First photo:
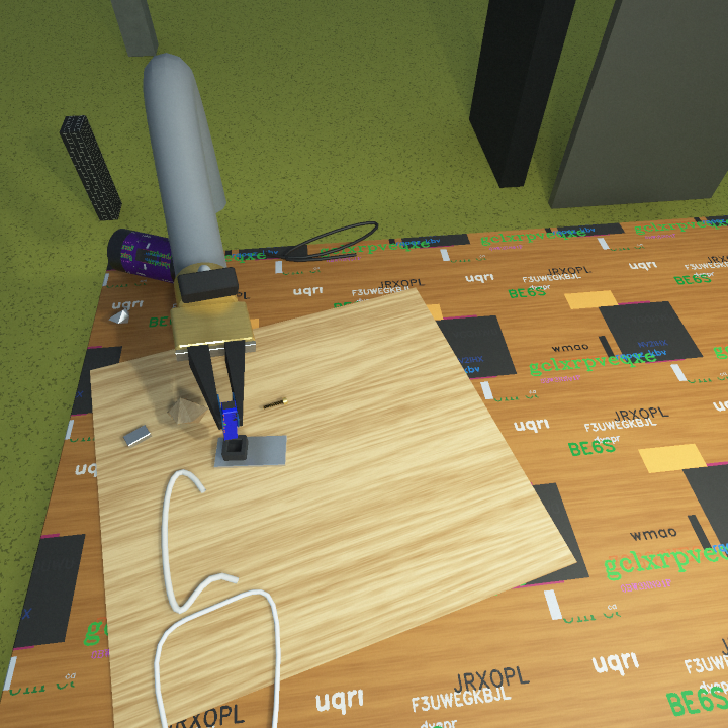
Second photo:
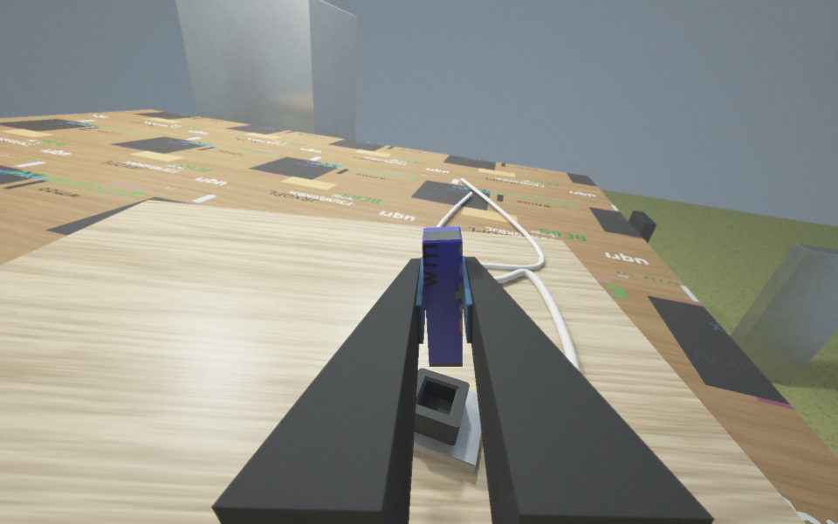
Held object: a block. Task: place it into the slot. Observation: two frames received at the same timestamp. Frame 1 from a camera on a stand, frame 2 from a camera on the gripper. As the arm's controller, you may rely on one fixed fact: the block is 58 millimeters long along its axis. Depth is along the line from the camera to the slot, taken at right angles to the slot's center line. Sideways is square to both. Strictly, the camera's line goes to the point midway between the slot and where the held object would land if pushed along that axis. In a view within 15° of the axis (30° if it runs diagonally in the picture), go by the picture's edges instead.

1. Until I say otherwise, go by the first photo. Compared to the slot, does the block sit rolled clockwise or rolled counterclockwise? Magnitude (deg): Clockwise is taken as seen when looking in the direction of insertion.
15.0° counterclockwise
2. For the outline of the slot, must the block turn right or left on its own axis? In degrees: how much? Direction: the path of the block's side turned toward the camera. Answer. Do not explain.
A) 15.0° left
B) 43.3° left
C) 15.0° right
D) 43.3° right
A
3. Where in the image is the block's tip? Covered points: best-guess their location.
(230, 434)
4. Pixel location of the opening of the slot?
(234, 445)
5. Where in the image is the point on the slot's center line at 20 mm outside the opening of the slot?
(231, 436)
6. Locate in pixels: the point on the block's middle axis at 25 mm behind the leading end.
(229, 423)
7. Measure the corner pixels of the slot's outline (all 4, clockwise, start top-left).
(228, 439), (241, 439), (240, 450), (226, 451)
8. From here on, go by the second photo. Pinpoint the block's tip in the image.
(445, 356)
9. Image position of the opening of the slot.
(437, 394)
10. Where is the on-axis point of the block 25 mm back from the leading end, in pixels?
(444, 309)
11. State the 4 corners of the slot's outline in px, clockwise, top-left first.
(427, 378), (456, 388), (449, 413), (417, 402)
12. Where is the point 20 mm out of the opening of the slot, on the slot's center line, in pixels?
(443, 364)
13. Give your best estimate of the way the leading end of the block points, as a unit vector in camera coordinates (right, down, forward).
[0.06, 0.90, 0.44]
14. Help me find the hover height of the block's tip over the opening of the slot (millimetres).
24.6
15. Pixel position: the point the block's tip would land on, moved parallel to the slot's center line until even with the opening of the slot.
(438, 394)
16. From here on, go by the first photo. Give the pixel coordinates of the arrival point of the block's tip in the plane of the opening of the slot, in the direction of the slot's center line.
(233, 445)
